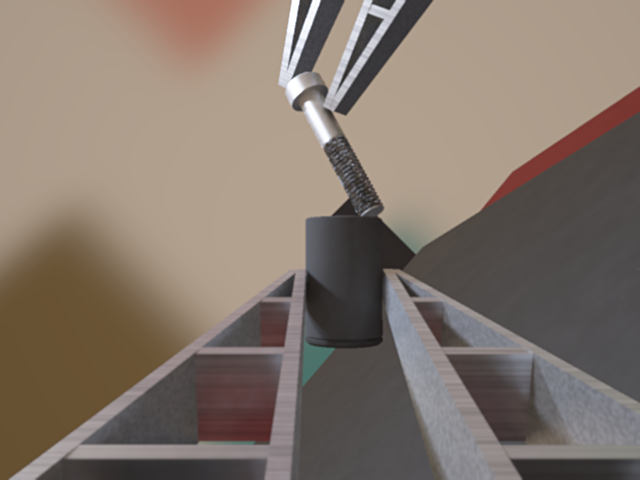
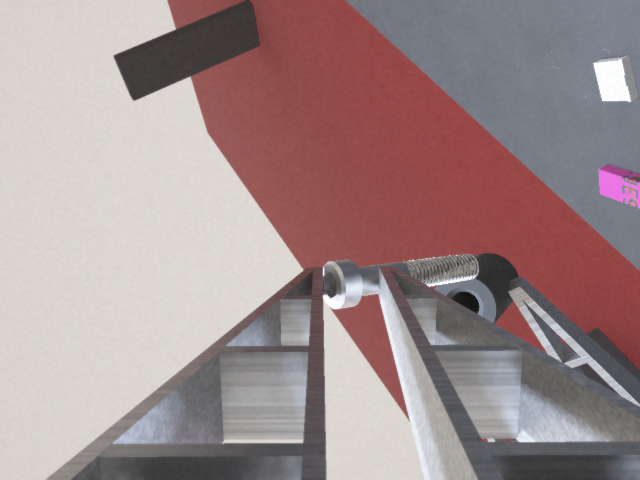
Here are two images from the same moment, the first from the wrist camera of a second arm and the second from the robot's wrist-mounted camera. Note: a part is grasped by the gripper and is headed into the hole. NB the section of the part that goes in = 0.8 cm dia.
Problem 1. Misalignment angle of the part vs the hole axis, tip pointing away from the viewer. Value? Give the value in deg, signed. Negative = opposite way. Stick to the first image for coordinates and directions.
-16.9

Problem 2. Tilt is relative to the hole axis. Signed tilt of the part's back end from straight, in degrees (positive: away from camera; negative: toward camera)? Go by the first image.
+16.9°

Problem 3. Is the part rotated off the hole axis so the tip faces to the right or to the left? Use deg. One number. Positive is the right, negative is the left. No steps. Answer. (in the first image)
26.1

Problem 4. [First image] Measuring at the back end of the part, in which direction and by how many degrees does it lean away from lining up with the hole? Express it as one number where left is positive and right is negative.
+26.1°

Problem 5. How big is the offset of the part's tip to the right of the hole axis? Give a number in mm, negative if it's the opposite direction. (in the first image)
8.0

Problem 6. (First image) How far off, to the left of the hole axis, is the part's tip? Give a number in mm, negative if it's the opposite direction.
-8.0

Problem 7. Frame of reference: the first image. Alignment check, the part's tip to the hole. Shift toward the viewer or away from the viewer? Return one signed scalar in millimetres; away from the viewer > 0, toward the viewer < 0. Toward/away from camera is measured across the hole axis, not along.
-10.9
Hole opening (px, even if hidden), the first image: x=343, y=218
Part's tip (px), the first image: x=372, y=213
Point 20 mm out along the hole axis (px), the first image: x=343, y=144
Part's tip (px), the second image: x=470, y=266
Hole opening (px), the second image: x=463, y=306
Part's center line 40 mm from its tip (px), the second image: x=357, y=281
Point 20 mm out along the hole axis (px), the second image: x=443, y=326
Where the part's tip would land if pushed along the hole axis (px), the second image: x=471, y=265
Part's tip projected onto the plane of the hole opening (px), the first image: x=372, y=220
